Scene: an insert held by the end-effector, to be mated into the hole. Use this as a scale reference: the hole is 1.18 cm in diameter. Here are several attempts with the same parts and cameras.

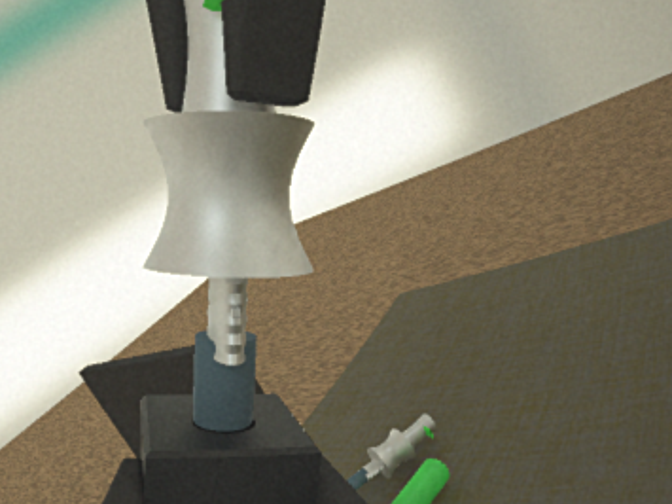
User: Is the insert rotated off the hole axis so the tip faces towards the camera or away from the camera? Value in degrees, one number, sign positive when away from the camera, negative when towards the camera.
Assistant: 0

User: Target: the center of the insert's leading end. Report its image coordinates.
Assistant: [222, 420]

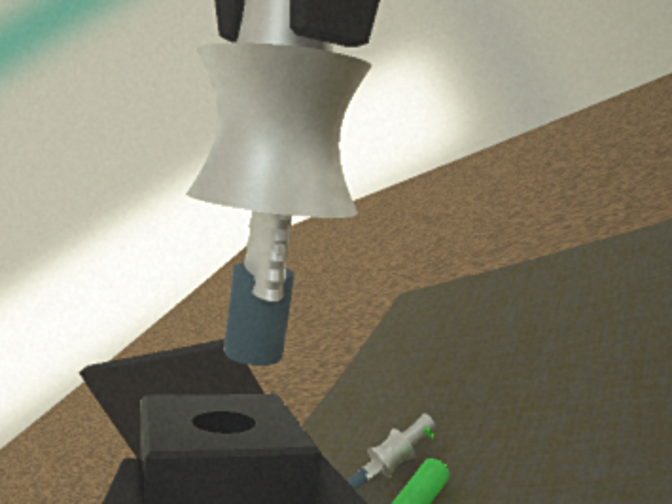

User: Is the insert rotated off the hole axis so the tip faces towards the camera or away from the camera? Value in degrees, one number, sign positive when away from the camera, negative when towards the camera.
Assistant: 7

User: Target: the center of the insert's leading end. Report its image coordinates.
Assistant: [252, 354]

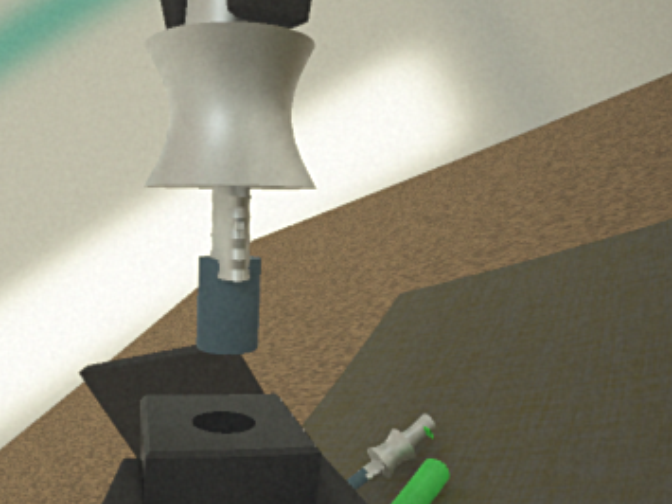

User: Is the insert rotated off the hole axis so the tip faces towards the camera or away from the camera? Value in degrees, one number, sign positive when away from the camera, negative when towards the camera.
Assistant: 0

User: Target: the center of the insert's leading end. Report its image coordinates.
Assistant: [227, 347]

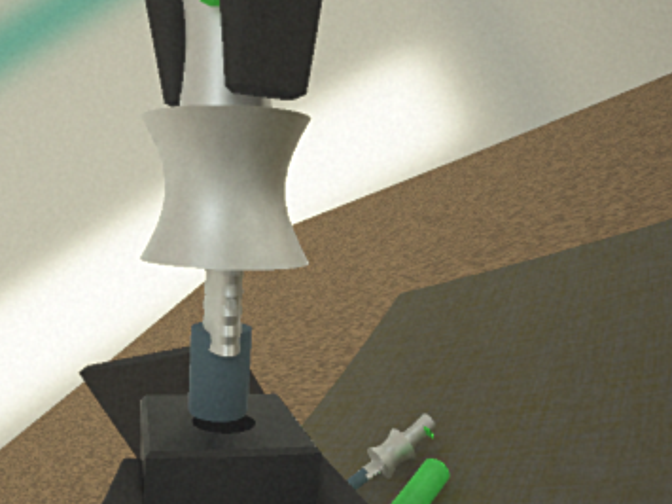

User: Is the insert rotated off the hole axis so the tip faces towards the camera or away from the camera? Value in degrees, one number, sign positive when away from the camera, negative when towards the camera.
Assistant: 1

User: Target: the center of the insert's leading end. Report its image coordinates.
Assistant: [217, 411]
